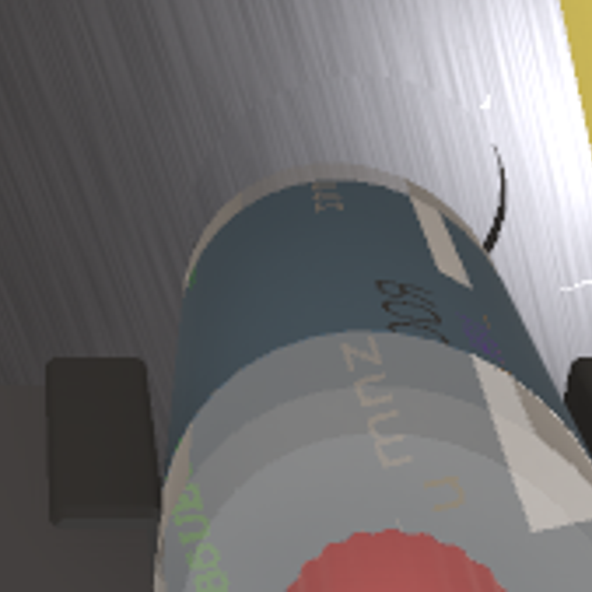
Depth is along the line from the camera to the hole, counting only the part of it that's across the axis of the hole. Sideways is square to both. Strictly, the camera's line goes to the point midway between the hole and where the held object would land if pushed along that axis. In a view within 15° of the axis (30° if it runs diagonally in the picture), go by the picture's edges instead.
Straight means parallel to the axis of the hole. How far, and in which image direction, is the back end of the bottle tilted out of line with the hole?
3.1° to the left

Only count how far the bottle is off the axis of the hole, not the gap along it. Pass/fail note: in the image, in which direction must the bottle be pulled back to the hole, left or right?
Right

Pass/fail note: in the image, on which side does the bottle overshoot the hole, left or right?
Left

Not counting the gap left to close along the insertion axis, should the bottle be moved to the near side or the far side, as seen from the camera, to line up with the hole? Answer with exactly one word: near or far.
near

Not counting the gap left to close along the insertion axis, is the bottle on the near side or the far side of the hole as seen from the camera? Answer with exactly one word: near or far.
far

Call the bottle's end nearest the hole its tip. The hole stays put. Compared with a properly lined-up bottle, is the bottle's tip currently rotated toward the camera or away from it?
The tip is rotated 21.3° away from the camera.

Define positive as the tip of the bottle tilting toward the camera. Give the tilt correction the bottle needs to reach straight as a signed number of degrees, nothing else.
21.3

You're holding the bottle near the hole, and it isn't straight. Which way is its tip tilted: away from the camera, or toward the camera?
away
